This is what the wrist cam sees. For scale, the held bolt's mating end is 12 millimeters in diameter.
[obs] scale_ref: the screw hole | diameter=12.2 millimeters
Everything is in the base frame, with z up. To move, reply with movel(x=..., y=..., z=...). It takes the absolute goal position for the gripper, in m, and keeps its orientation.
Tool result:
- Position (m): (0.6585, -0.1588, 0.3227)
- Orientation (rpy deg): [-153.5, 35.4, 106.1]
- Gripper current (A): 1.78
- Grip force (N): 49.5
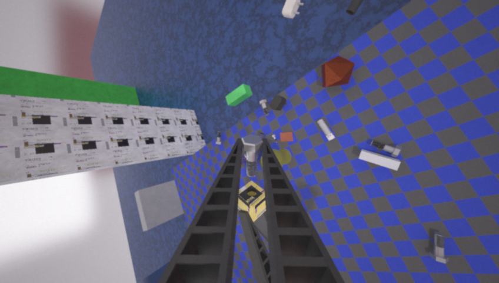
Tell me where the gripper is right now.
(0.6585, -0.1588, 0.3227)
